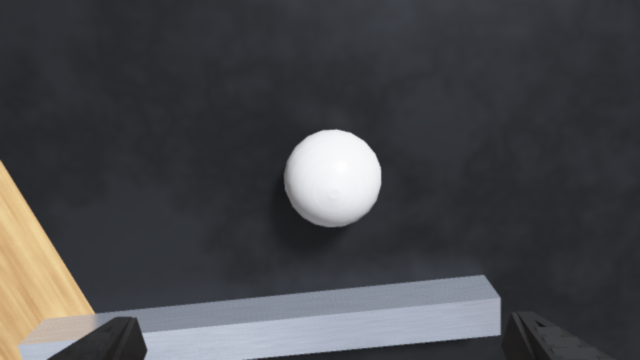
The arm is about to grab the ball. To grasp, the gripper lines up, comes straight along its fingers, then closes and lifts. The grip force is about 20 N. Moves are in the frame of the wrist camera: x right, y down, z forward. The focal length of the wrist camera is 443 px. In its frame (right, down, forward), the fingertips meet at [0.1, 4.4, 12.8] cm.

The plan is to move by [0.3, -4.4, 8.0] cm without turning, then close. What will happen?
It's held firmly, and lifts cleanly.

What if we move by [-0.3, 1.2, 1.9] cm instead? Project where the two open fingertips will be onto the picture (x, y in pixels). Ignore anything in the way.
[157, 350] and [472, 346]
